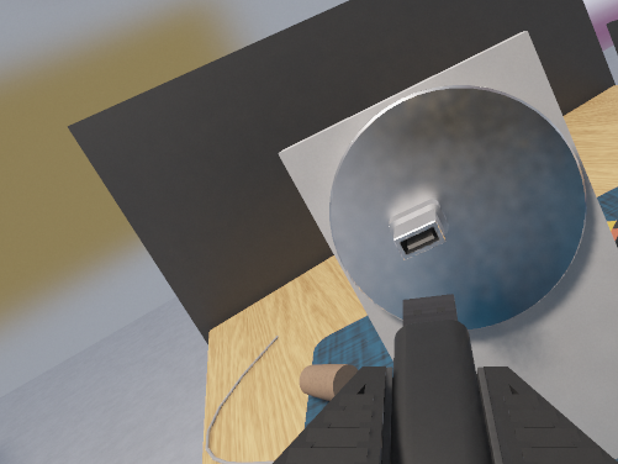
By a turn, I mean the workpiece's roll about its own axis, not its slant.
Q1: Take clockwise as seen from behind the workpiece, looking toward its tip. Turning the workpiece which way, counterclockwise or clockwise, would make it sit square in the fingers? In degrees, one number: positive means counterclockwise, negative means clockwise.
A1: -7.7
